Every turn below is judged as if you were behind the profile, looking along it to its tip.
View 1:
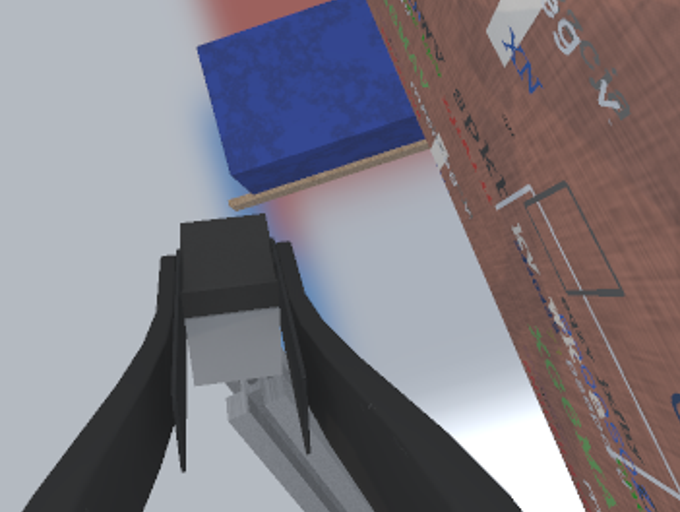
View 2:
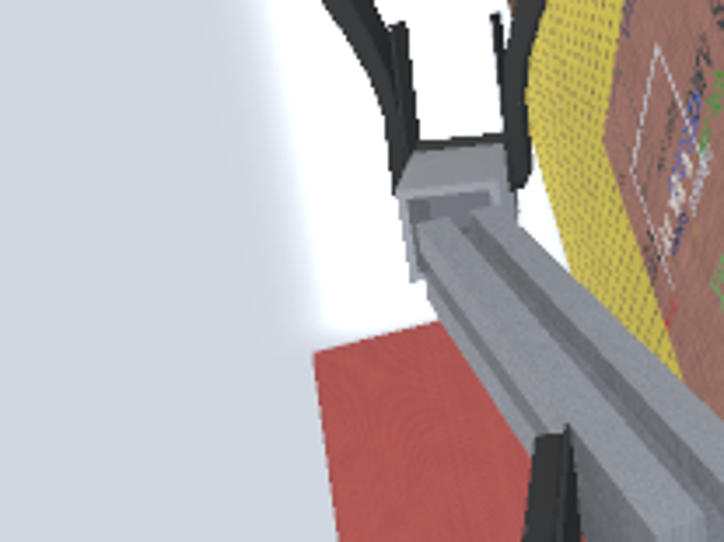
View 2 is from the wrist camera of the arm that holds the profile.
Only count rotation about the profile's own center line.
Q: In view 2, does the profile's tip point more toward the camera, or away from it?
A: away
